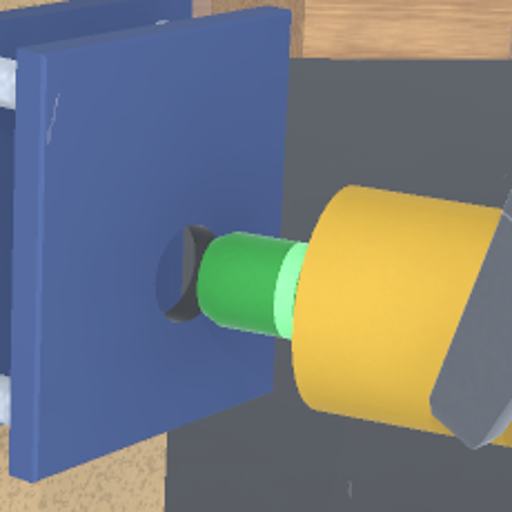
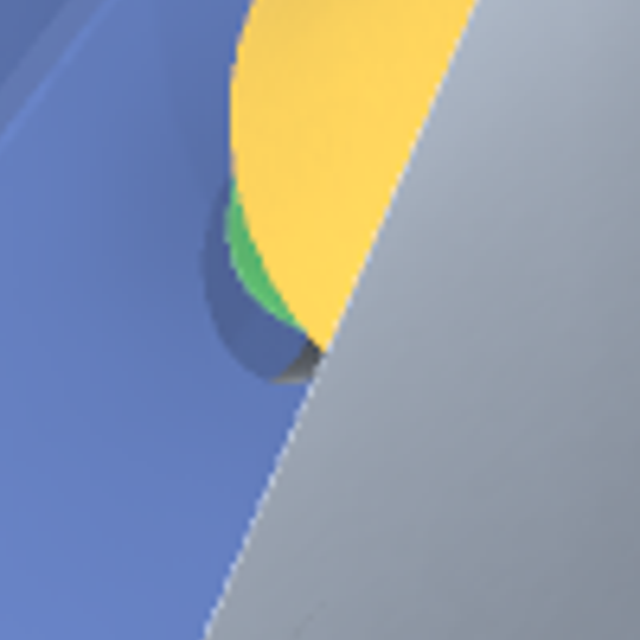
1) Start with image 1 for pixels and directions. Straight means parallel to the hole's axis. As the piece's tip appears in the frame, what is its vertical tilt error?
Tip tilted down
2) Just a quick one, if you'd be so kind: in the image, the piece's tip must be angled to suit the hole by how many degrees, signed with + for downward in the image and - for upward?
-5°
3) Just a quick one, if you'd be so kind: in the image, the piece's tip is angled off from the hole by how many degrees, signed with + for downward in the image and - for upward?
+5°
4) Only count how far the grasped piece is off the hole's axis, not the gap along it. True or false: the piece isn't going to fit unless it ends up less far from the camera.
True
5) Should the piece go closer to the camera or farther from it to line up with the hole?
Closer
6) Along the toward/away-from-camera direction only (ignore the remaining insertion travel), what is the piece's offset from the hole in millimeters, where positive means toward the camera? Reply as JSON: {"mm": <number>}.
{"mm": -1}
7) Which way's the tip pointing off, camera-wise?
Toward the camera.
